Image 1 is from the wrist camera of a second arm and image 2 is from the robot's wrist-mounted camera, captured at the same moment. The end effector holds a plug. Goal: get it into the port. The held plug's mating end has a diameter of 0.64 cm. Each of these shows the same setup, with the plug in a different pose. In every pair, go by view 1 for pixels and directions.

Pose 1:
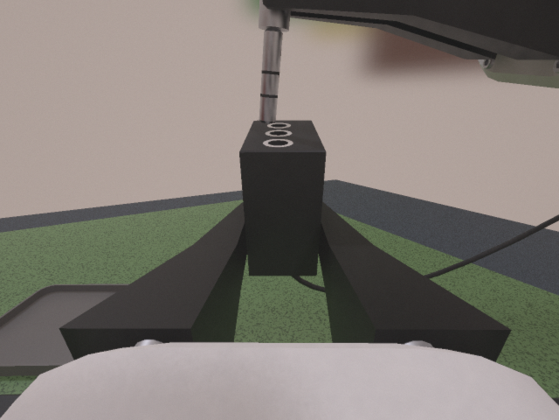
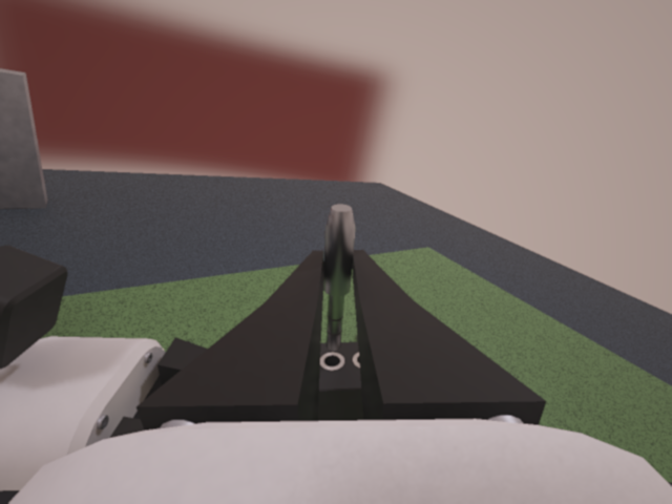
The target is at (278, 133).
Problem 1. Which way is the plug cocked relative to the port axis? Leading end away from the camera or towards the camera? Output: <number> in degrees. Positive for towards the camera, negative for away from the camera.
3
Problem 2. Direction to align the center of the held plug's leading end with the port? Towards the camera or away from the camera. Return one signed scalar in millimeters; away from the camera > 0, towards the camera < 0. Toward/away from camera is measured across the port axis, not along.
-1
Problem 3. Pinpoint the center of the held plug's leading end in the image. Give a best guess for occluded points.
(267, 122)
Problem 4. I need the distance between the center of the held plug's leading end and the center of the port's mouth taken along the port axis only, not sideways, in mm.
4 mm

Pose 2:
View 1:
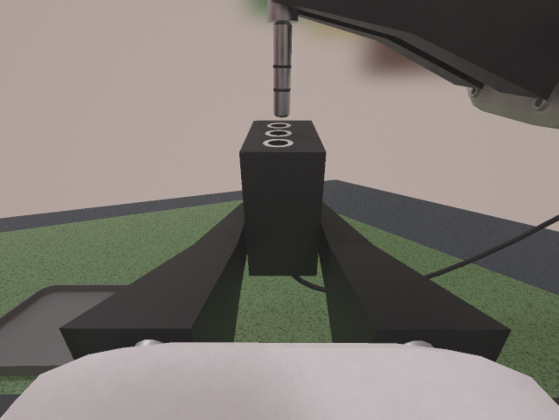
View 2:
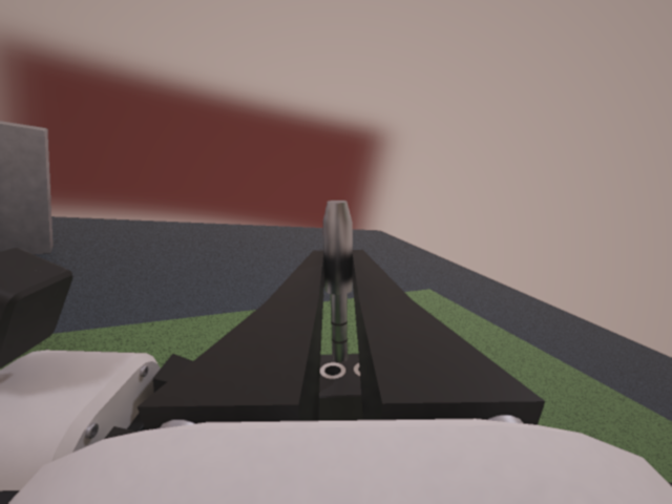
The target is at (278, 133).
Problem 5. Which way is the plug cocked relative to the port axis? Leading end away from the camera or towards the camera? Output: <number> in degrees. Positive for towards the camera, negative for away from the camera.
0
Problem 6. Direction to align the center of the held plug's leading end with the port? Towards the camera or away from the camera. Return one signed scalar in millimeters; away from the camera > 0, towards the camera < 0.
-3
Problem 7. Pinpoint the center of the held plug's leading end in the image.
(281, 116)
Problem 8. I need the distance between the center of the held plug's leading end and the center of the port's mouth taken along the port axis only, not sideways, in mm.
6 mm

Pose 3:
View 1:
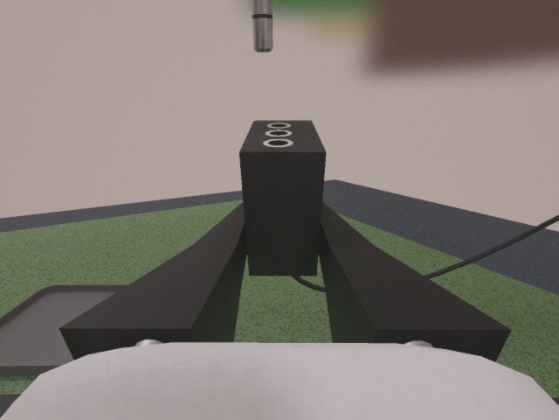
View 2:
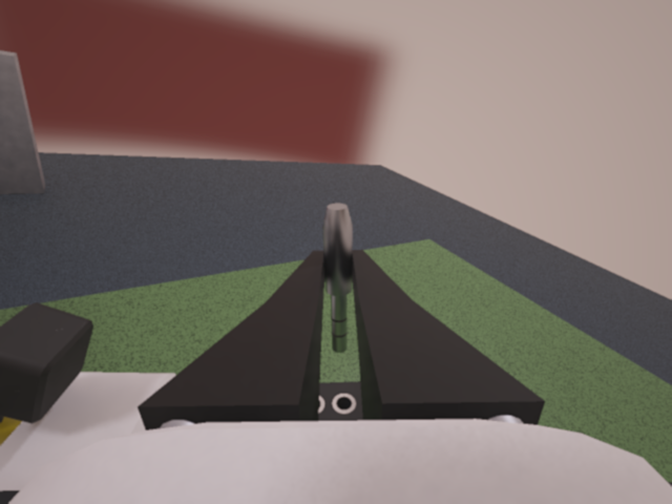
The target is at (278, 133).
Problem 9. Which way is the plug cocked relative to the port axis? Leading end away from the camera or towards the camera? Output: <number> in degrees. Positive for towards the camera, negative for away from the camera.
0
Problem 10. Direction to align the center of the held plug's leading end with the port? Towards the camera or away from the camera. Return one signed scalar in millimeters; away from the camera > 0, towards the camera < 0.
1
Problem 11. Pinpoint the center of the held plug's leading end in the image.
(263, 52)
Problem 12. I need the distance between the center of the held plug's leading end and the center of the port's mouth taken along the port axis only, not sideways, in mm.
27 mm

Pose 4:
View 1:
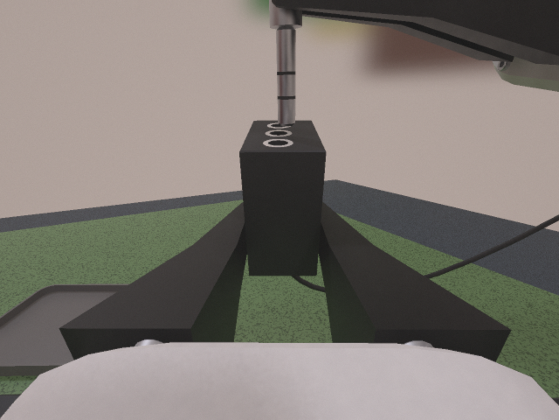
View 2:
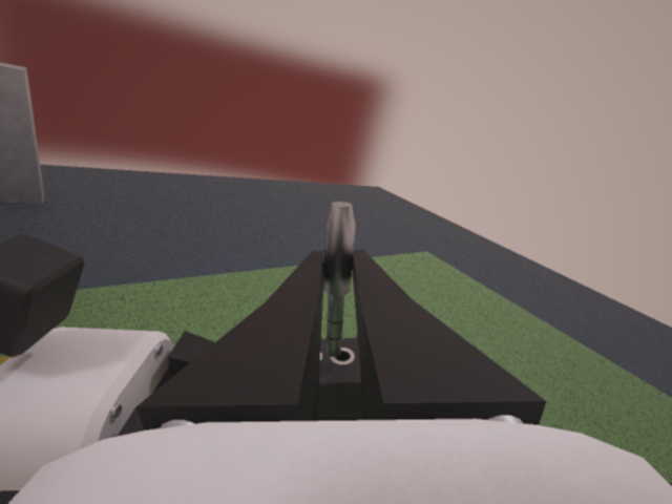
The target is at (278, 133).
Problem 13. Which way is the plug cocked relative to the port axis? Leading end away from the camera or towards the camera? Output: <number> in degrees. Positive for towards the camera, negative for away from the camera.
2
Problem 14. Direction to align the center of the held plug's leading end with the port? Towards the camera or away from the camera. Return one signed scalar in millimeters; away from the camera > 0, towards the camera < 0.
4
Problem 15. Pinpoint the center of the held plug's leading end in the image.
(286, 125)
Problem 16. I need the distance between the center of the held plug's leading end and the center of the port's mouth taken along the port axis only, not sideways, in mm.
4 mm

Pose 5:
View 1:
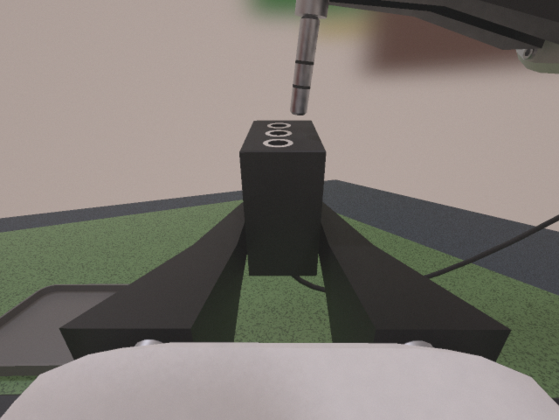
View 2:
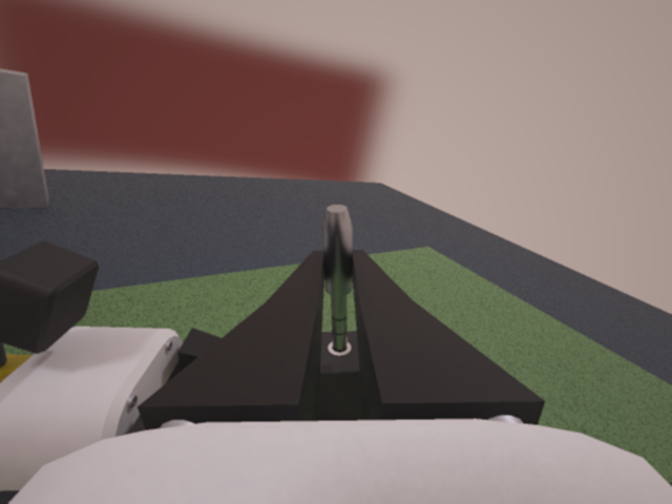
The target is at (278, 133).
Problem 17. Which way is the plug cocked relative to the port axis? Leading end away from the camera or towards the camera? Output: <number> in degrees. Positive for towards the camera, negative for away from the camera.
0
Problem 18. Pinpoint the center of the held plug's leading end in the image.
(297, 114)
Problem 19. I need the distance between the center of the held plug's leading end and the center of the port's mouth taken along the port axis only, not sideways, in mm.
7 mm

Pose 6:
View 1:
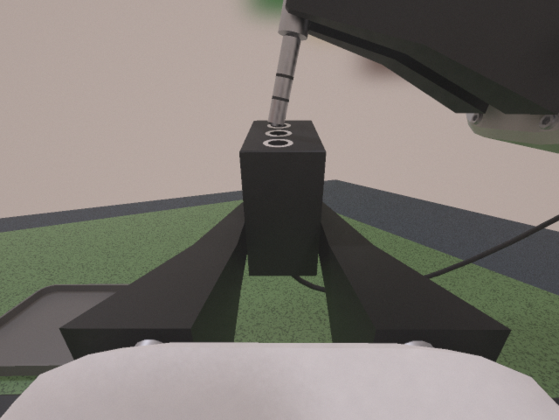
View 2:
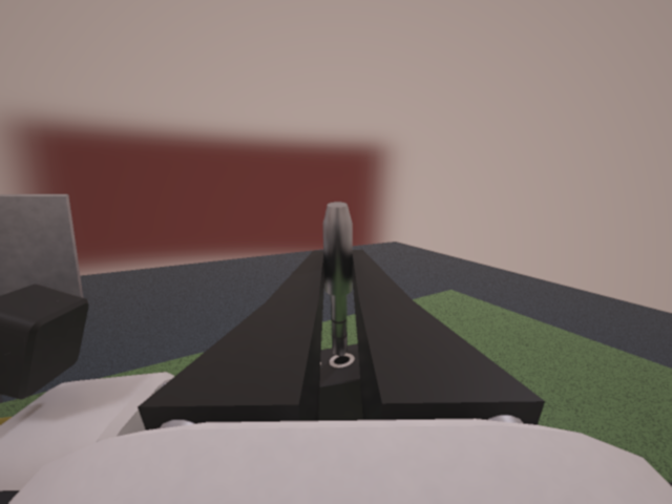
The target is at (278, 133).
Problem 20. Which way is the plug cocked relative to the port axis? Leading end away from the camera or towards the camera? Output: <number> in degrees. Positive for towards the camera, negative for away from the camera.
9
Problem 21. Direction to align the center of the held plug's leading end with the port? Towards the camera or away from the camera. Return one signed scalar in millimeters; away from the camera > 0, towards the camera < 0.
0
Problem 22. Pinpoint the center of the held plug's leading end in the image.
(275, 125)
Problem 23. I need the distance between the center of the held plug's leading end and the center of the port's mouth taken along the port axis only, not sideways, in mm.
3 mm
